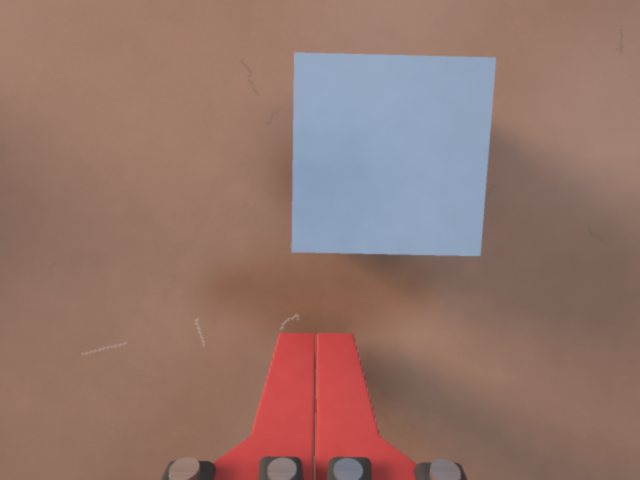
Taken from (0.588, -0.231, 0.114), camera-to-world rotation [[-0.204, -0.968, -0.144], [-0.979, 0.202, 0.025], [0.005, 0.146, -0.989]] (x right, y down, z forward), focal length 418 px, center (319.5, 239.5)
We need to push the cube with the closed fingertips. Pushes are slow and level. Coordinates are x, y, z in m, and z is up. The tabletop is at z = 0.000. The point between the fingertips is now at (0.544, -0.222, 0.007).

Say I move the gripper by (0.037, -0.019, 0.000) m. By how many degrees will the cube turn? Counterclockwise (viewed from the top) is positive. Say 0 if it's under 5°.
0

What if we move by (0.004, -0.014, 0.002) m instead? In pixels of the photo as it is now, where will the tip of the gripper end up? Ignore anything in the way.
(366, 327)
